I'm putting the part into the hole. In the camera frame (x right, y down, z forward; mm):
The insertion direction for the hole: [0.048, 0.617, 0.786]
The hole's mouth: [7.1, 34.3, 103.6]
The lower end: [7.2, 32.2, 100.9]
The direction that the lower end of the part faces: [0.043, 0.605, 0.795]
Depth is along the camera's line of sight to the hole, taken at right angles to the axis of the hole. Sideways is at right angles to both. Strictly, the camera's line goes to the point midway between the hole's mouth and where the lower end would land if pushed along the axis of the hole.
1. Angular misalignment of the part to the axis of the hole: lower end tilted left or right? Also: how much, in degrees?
0°
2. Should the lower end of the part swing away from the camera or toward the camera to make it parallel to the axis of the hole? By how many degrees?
toward, 1°
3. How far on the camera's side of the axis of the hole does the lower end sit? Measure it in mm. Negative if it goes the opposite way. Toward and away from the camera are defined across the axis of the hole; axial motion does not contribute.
0.0
